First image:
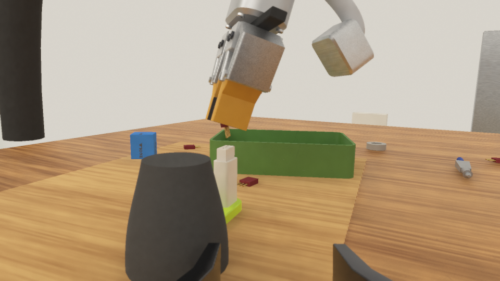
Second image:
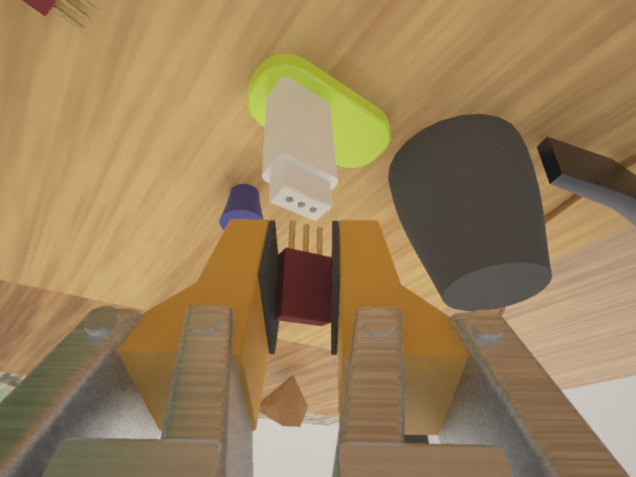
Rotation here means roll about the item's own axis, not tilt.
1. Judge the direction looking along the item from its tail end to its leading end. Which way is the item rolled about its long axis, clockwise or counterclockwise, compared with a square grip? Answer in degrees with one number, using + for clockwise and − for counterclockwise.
29
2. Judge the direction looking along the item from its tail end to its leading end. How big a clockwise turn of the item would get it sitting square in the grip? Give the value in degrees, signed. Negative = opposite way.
-29
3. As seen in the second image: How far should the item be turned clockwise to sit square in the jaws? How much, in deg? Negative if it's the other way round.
-29
